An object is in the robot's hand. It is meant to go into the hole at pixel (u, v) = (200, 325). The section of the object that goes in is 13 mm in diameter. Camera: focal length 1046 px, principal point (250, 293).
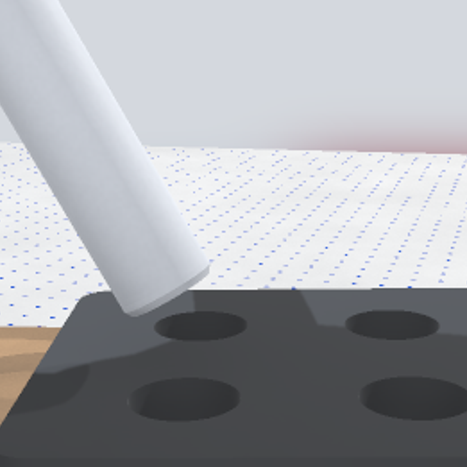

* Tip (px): (171, 293)
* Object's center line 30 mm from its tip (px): (51, 91)
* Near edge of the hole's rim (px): (202, 341)
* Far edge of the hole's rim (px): (199, 311)
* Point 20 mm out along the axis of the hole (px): (196, 190)
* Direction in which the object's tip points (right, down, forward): [0.49, 0.86, 0.15]
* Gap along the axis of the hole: 8.8 mm
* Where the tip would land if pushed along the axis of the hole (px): (173, 357)
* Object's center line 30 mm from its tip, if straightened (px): (161, 60)
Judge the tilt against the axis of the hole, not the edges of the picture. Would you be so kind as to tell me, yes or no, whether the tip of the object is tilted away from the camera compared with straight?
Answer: No
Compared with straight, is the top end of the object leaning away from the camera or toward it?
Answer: Away
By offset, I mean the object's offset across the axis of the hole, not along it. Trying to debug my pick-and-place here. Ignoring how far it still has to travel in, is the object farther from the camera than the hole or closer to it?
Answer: Closer
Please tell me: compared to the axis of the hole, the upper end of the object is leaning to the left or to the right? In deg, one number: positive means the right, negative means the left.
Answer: -28
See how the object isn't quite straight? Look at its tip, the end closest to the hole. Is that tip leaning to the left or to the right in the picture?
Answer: Right
